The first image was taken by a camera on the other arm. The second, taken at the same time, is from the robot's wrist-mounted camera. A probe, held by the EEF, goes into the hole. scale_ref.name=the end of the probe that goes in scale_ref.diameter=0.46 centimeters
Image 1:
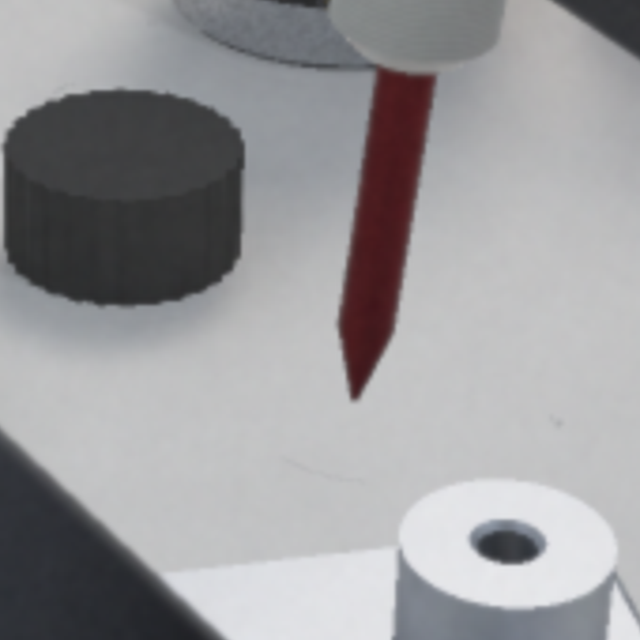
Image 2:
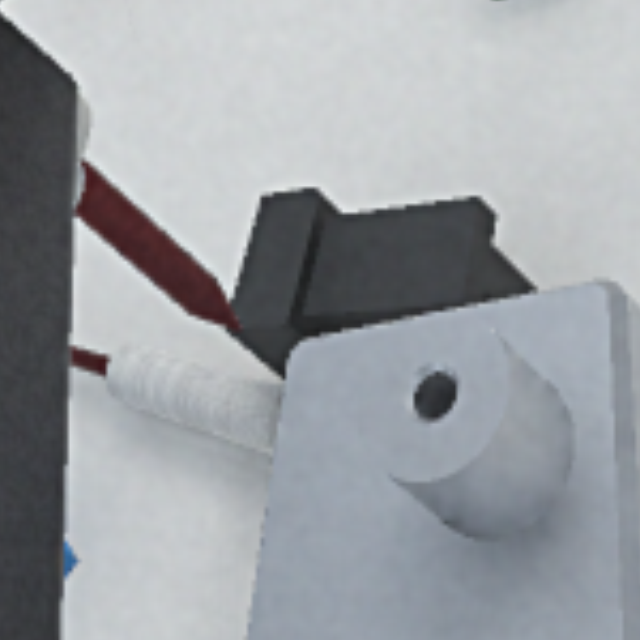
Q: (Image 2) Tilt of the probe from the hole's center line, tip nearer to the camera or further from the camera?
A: further

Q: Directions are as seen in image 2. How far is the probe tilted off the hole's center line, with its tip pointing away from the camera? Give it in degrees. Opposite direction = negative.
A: 5

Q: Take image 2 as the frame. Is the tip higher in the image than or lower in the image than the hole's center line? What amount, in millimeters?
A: 8 mm lower

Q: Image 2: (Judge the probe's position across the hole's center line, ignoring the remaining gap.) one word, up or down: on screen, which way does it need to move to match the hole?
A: up

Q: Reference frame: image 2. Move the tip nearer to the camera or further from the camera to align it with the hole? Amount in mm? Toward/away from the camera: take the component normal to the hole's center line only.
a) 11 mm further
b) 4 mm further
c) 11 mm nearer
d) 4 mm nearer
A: c

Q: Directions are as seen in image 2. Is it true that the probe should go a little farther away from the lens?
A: No

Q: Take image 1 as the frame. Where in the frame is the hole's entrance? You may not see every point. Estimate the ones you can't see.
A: (507, 541)

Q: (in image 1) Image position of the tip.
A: (354, 399)

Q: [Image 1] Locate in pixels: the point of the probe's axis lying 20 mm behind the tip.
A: (389, 182)

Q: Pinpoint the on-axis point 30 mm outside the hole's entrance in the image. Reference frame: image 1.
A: (535, 226)

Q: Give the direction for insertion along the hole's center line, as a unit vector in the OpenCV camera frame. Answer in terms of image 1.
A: [-0.04, 0.87, 0.50]

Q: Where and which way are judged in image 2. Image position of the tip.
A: (239, 329)

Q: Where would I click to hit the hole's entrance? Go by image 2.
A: (430, 392)

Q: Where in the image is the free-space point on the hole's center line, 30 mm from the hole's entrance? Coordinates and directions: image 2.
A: (250, 231)

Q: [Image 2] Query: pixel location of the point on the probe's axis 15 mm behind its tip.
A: (154, 253)

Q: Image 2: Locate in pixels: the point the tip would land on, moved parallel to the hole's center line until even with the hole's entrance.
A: (323, 400)

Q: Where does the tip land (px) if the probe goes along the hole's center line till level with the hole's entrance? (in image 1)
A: (346, 551)
